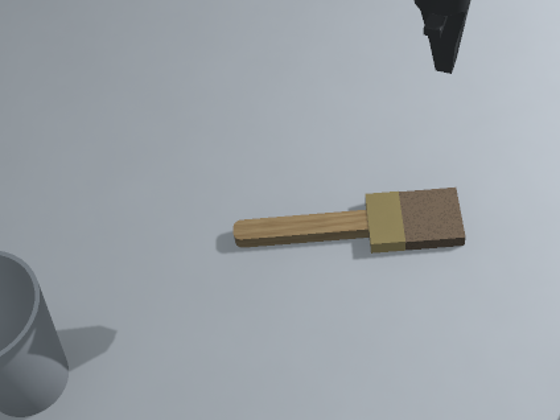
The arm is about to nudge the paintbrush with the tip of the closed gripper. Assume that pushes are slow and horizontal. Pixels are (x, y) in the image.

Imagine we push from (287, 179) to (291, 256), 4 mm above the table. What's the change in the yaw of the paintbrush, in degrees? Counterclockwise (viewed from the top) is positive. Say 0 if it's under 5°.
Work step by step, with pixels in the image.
In the image, it goes mostly down.
The center of mass is at (369, 223).
The push's line passes left of the center of mass.
Pushing down, left of the center of mass, turns it counterclockwise.
Answer: 23
